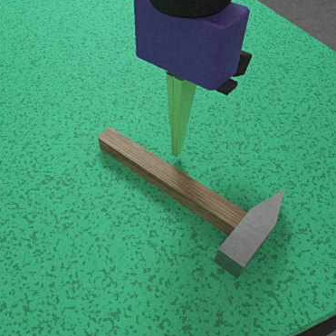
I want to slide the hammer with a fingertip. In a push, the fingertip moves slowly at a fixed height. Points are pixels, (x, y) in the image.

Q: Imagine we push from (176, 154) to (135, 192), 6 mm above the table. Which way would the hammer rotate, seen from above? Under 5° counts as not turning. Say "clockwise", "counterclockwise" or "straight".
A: counterclockwise
